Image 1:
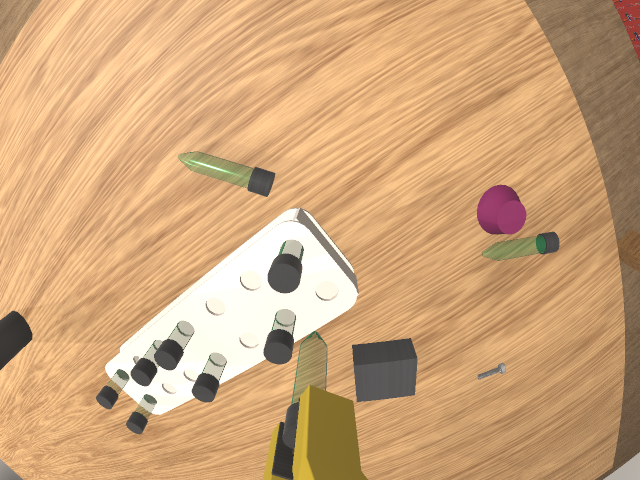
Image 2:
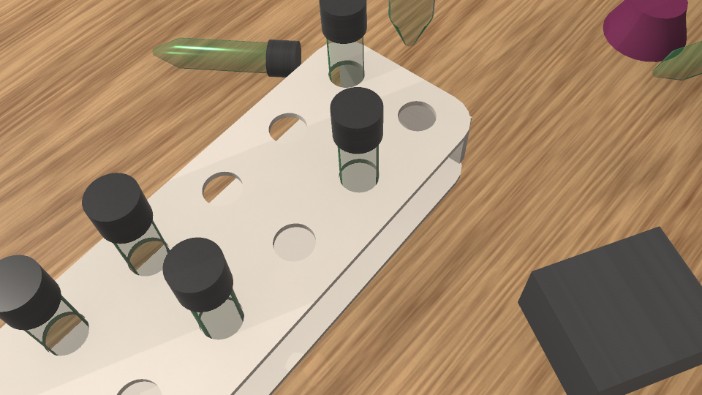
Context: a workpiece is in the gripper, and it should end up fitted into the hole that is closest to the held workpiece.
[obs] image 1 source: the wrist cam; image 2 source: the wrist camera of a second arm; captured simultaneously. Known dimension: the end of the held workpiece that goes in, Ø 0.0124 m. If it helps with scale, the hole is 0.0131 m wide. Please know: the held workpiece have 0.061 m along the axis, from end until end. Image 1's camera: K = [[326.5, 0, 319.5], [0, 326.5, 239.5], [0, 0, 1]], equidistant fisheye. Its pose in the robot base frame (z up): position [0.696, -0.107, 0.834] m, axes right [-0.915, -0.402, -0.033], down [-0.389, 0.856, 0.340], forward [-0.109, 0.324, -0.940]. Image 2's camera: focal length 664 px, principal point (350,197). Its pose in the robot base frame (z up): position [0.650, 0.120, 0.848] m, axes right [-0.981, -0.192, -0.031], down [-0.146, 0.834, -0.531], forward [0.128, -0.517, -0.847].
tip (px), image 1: (315,333)
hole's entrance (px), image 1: (326,291)
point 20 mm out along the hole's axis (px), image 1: (326,309)
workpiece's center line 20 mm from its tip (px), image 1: (312,361)
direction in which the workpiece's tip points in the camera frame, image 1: [0.04, -0.36, 0.93]
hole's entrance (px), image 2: (417,115)
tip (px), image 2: (409,42)
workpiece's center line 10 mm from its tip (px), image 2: (410,16)
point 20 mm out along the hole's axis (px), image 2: (420,75)
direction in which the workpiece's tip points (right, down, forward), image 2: [0.04, 0.52, 0.86]
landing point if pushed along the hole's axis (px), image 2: (404,124)
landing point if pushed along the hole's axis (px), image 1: (318,294)

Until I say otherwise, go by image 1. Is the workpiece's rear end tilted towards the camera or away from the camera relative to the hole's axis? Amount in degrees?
1.0 deg away

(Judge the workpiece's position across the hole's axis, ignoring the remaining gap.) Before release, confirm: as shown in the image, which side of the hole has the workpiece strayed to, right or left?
Left

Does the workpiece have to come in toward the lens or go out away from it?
in
